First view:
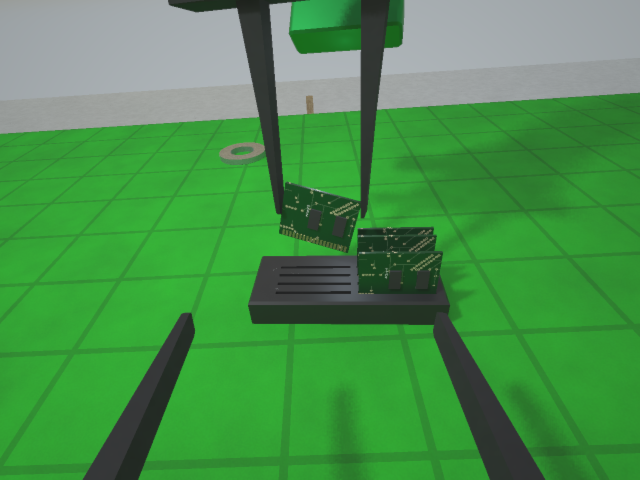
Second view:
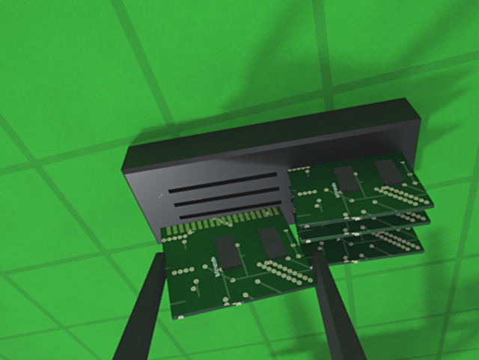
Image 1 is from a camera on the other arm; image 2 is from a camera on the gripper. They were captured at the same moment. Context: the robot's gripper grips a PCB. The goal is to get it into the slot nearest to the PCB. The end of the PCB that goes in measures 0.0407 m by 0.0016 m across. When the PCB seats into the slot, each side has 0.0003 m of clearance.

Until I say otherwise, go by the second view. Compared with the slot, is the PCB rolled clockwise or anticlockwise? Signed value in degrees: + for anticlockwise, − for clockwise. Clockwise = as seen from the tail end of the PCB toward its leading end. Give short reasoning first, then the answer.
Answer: Across its leading end, its midline runs from (160, 229) to (278, 207)
Matched to the slot, that would run from (163, 236) to (278, 199)
So it's rolled about 11° clockwise
Answer: -11

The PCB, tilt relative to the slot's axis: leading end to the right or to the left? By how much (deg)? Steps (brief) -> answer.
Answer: Leading end at (221, 218)
30 mm back along its center line: (245, 292)
If it were straight, that would be at (221, 297)
The difference has a component of 23.9 px to the right
At about 3.65 px/mm, that's 23.9 / 3.65 = 6.5 mm
Its tail end leans asin(6.5 / 30) = 13° that way, so its leading end points to the left
Answer: 13° left

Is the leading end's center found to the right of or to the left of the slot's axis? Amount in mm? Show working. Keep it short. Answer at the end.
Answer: Leading end at (221, 218), slot at (222, 182)
Gap along the axis ≈ 17.8 mm
Pushed straight in, it lands at (221, 183)
Its miss has a component of 0.6 px to the left
Scale that way ≈ 2.7 px/mm
Offset = 0.6 / 2.7 = 0.2 mm
Answer: 0.2 mm left

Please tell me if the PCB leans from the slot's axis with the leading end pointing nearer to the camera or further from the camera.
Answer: Further
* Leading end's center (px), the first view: (313, 242)
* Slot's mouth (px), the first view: (315, 267)
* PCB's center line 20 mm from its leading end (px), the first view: (319, 213)
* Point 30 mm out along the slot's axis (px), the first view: (312, 224)
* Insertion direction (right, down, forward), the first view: [0.06, 0.82, 0.58]
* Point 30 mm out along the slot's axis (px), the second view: (222, 246)
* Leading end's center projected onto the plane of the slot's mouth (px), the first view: (315, 267)

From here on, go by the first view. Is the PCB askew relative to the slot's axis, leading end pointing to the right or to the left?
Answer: Left
